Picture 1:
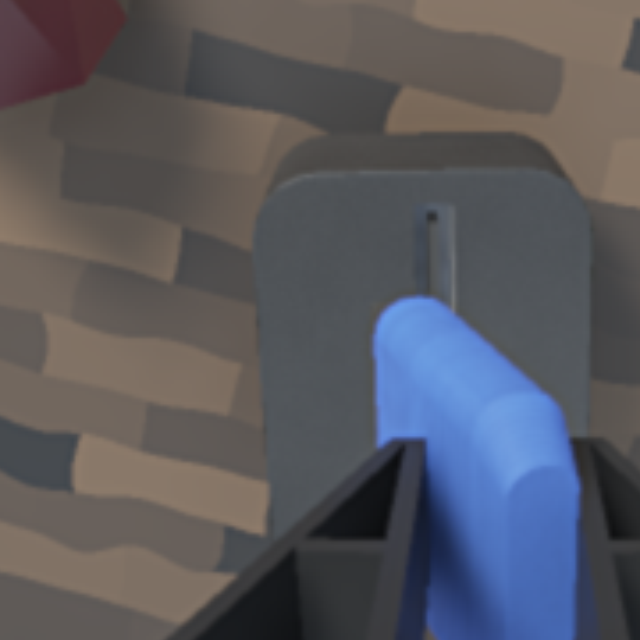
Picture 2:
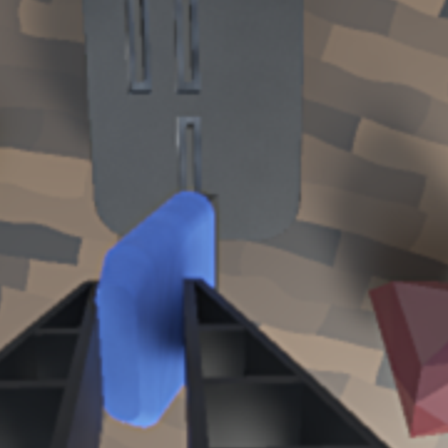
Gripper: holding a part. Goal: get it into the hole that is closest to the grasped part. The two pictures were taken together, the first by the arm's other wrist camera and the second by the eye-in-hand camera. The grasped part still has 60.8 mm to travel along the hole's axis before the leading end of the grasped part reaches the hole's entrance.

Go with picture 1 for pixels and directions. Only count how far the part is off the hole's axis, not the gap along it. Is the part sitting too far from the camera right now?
No
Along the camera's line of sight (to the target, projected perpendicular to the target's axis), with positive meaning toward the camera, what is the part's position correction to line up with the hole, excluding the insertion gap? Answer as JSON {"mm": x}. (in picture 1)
{"mm": -3.8}
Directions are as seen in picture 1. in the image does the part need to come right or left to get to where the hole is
right
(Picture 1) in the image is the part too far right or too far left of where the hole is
too far left
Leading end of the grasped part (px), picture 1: (397, 415)
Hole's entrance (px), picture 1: (434, 289)
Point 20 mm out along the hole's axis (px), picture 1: (440, 328)
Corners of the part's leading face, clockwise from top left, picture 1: (369, 302), (418, 297), (424, 518), (377, 525)
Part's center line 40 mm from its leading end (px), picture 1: (520, 567)
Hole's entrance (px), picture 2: (189, 170)
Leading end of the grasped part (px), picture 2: (205, 259)
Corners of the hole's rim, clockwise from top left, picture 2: (176, 117), (200, 117), (202, 221), (179, 220)
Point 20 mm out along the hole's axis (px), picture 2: (184, 190)
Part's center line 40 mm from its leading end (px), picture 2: (130, 342)
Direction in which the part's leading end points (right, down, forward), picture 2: [0.39, -0.48, 0.78]
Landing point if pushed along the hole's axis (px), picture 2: (215, 181)
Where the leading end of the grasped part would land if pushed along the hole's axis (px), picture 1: (392, 272)
